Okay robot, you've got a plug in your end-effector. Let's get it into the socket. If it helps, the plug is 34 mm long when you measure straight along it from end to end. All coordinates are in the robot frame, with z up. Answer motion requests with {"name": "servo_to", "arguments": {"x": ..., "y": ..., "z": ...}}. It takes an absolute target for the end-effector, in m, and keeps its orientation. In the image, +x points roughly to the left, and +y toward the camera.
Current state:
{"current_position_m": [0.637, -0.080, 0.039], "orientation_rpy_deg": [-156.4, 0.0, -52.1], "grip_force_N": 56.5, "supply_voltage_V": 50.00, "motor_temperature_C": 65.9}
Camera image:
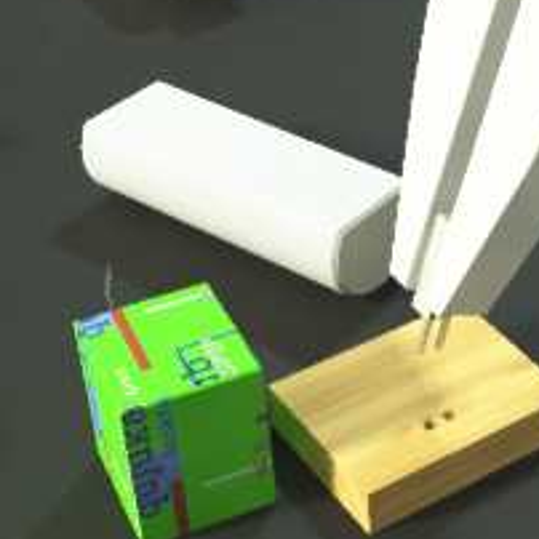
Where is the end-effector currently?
[0.637, -0.080, 0.039]
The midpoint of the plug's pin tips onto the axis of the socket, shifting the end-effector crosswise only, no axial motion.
{"name": "servo_to", "arguments": {"x": 0.634, "y": -0.071, "z": 0.039}}
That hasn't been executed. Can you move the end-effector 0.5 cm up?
{"name": "servo_to", "arguments": {"x": 0.637, "y": -0.080, "z": 0.044}}
